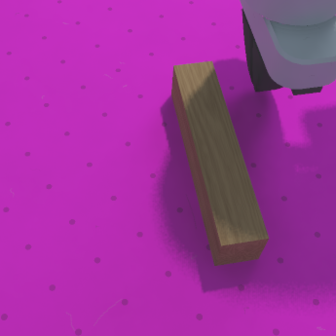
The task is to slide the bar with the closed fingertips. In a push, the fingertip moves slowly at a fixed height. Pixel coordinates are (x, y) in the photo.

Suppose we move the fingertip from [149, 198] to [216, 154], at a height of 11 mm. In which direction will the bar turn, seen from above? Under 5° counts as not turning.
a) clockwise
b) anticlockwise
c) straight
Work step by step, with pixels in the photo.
In the photo, it goes mostly right.
The center of mass is at [213, 156]. Projected to the push's height, it's at [212, 160].
The push's line passes through the center of mass.
Pushing right, through the center of mass, slides it with almost no turn.
Answer: c
